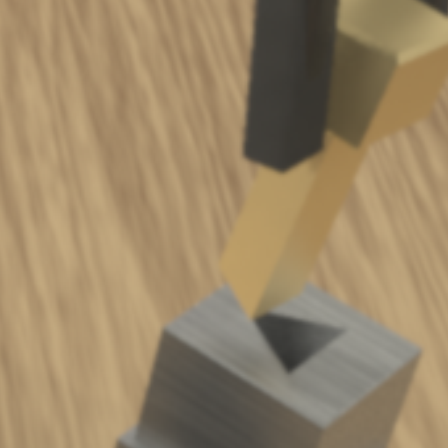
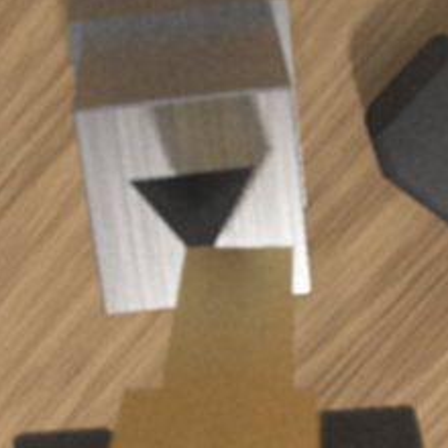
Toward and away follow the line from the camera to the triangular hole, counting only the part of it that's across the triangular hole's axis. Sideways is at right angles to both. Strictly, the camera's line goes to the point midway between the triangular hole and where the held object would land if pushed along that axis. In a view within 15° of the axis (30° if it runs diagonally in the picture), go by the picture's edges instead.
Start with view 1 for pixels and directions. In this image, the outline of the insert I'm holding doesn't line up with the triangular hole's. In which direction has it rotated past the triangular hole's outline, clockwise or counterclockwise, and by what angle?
Clockwise, 3°.
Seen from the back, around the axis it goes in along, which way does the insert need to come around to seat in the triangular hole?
Counterclockwise
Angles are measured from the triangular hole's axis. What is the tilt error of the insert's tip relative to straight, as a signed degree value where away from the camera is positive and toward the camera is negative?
-4°
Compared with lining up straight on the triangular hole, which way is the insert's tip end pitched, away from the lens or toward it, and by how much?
Toward the lens, 4°
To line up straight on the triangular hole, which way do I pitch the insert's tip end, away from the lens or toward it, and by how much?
Away from the lens, 4°
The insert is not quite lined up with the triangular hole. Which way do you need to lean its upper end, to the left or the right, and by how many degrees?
To the left, 6°
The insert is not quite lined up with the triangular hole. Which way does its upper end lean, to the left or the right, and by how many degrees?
To the right, 6°
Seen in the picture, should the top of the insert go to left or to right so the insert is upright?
left
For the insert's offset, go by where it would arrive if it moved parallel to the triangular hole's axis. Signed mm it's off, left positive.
7.2 mm
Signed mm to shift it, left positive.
-7.2 mm
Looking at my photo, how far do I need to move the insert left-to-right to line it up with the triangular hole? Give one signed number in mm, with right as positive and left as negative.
+7.2 mm
